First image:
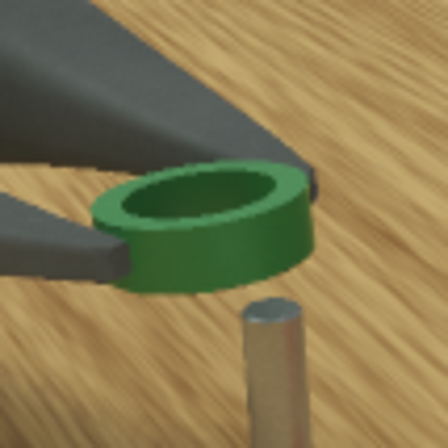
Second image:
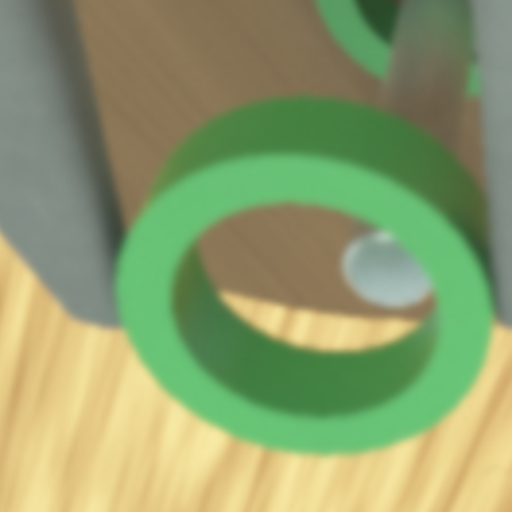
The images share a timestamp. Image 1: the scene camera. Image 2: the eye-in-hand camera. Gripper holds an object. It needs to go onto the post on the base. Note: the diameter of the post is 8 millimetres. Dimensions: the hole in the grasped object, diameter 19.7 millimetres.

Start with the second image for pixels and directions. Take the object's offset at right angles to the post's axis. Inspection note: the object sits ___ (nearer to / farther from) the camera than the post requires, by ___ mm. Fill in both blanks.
Nearer to, 6.1 mm

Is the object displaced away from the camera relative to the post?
No

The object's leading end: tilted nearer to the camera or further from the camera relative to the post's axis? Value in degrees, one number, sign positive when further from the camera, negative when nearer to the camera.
4

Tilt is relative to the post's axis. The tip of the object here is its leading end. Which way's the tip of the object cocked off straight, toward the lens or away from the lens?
Away

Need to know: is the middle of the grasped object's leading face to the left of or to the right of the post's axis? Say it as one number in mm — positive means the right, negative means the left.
-5.5

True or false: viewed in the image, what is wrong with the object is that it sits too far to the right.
False

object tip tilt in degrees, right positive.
2

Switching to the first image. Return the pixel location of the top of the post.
[271, 307]

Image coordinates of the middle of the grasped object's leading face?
[208, 259]

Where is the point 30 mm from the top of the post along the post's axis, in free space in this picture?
[254, 78]

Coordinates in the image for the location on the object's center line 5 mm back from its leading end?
[202, 221]

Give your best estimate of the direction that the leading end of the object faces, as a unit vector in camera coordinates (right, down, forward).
[0.14, 0.92, 0.37]

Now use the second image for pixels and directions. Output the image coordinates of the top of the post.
[390, 273]

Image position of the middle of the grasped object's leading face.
[325, 248]

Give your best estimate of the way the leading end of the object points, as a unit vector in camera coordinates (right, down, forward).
[0.01, -0.56, 0.83]

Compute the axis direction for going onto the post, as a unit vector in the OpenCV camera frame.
[0.00, -0.62, 0.78]

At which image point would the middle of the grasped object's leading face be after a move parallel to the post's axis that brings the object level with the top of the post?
[336, 202]

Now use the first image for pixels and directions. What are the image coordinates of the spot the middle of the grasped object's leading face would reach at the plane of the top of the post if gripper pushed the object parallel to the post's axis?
[211, 303]
